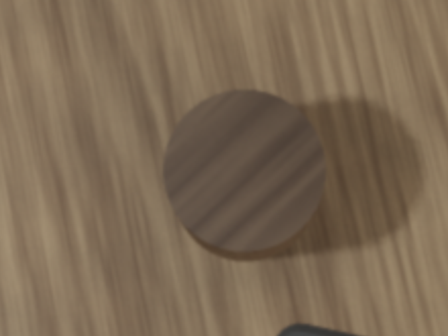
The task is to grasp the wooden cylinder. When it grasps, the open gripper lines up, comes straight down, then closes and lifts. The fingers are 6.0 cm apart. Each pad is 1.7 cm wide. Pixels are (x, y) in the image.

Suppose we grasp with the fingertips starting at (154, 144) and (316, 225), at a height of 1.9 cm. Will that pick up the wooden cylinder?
Yes
